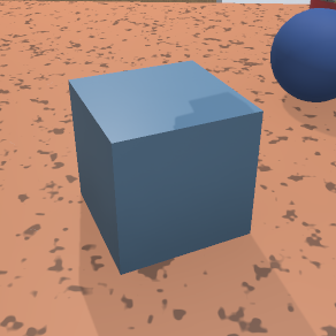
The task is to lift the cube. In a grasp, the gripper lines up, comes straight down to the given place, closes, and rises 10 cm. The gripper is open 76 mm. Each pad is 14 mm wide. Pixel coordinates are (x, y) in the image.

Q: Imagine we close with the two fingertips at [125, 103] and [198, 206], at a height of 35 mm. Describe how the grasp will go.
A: It's held firmly, and lifts cleanly.
